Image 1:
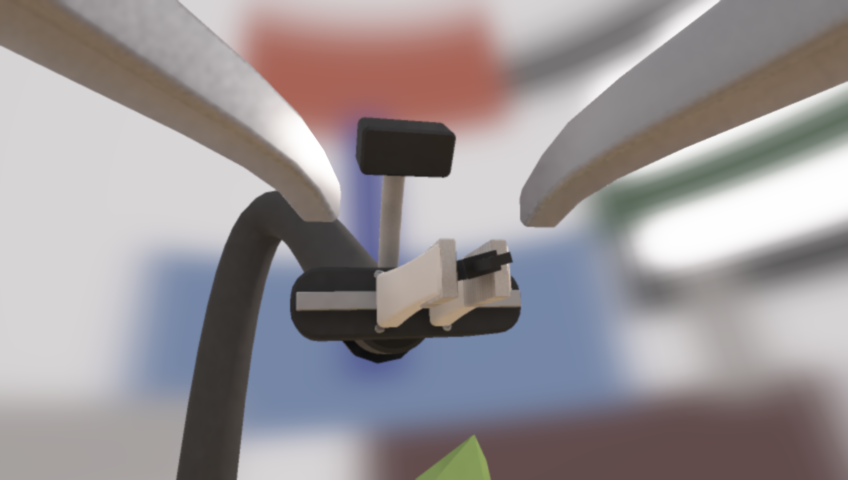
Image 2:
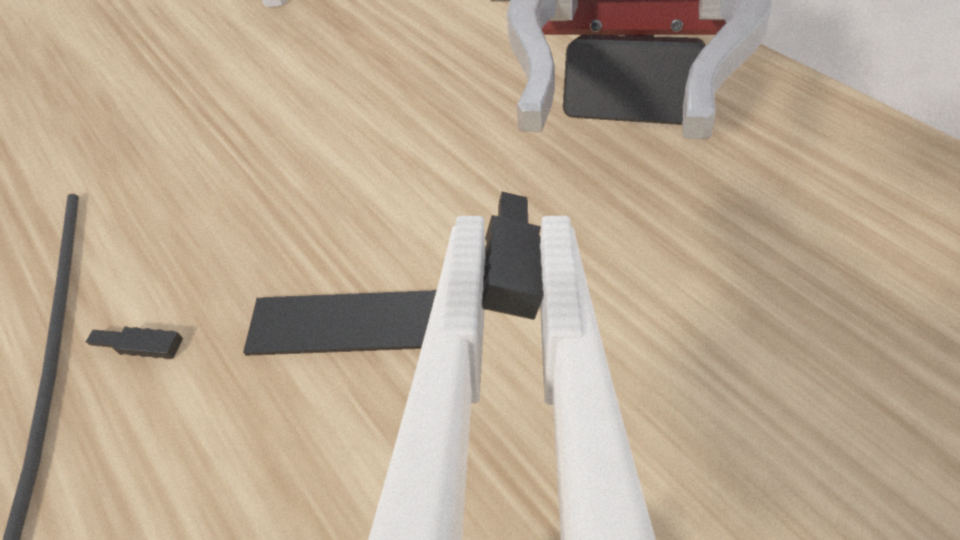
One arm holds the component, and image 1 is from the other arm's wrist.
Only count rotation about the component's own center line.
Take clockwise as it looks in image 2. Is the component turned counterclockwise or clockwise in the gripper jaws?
clockwise

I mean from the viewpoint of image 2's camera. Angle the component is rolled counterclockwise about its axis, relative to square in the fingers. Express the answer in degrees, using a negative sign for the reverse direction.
-15

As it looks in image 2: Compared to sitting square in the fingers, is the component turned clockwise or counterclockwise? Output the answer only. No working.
clockwise

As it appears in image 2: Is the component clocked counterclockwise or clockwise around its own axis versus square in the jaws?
clockwise
